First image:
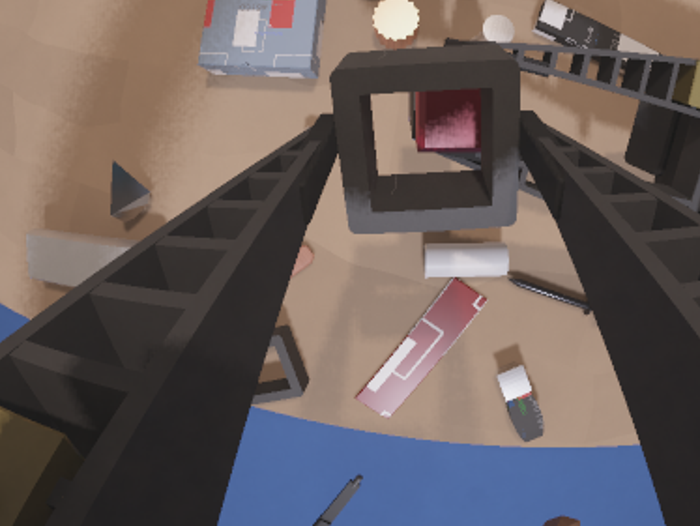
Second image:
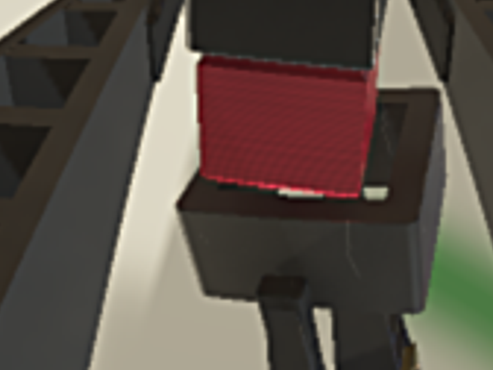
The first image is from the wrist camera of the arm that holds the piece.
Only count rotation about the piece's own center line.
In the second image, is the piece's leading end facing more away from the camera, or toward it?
toward
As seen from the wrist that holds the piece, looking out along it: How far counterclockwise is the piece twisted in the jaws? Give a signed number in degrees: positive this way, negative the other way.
2
